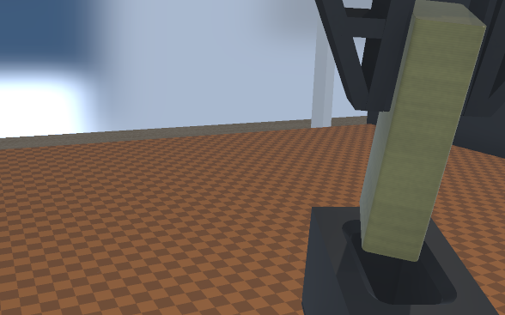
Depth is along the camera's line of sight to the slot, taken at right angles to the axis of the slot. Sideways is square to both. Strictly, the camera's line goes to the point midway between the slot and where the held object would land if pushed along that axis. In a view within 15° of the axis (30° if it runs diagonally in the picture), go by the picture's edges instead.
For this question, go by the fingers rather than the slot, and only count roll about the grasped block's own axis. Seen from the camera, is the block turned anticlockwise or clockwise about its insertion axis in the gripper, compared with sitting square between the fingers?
Clockwise
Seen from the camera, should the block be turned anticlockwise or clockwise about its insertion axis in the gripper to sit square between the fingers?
Anticlockwise
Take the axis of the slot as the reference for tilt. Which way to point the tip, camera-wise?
Away from the camera.
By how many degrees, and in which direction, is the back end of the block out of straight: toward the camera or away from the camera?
2°, away from the camera
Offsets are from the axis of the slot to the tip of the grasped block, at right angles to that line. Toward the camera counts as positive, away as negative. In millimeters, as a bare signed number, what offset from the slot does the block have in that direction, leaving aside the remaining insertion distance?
-4.5
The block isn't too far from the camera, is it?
Yes, it is.
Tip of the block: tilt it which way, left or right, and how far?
3° to the right
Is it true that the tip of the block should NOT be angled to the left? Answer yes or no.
yes
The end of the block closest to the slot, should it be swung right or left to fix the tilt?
It should be swung right.
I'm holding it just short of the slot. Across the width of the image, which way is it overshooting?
To the left.
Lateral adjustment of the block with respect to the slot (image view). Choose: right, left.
Right
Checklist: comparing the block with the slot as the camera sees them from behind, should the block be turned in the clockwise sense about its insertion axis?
No
